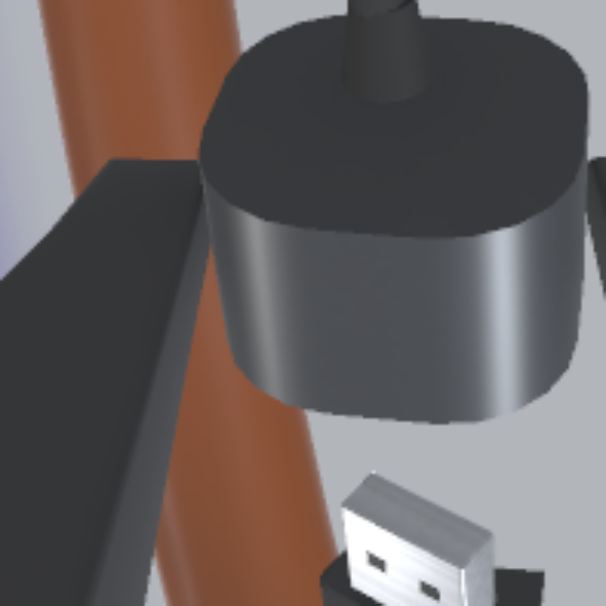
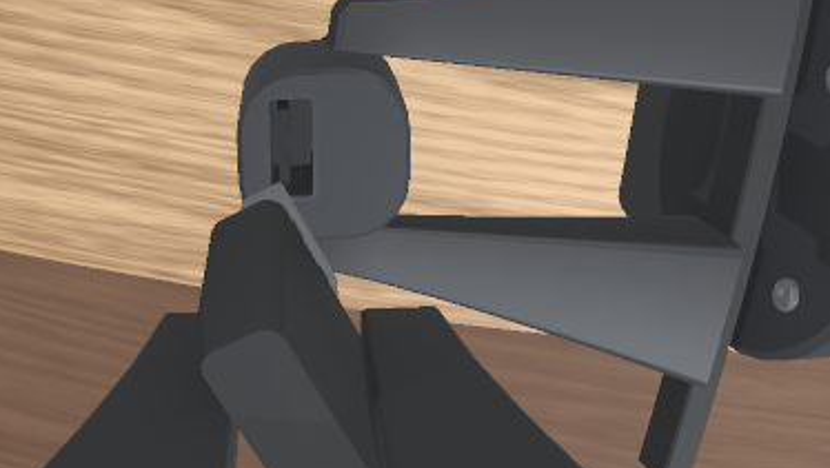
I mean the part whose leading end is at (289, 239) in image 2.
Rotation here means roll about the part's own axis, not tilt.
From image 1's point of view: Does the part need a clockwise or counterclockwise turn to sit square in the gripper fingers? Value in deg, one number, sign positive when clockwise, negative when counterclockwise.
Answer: -27
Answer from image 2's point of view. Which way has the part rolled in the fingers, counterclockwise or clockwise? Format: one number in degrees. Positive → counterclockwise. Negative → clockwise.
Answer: 27
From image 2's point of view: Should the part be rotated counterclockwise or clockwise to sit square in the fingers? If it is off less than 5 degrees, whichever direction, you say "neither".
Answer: Clockwise
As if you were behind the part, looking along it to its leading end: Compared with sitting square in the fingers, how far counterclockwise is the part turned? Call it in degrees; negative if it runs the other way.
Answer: 27
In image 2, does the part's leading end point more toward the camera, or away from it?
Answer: Away
